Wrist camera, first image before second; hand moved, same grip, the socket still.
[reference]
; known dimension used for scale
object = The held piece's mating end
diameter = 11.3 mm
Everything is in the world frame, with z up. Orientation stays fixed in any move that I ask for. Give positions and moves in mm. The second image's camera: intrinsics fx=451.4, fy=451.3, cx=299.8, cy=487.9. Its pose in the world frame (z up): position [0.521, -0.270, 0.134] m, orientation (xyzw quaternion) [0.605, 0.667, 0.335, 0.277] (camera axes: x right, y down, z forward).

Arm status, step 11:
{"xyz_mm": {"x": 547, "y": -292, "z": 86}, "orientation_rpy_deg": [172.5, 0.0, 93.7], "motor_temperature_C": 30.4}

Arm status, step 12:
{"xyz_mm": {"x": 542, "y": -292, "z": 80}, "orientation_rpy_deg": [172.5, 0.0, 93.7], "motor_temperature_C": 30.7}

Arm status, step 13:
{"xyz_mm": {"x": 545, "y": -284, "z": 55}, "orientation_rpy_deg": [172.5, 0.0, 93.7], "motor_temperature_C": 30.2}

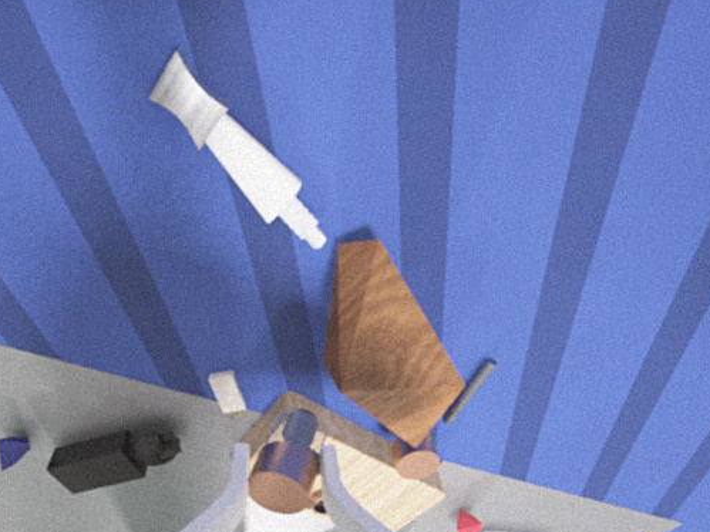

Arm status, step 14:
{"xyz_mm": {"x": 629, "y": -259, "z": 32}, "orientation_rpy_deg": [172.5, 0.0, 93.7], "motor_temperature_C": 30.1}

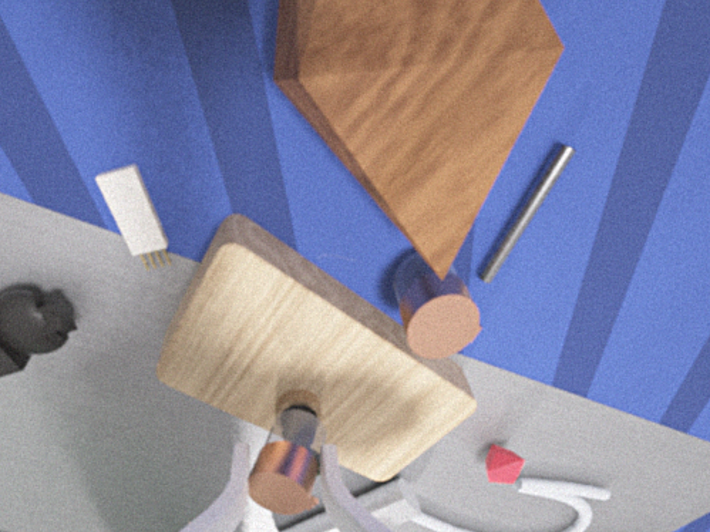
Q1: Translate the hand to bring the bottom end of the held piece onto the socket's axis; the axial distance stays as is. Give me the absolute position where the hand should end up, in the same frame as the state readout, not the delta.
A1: {"x": 632, "y": -260, "z": 32}
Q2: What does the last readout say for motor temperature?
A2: 30.1 C
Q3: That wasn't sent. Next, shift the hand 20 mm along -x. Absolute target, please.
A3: {"x": 609, "y": -259, "z": 32}
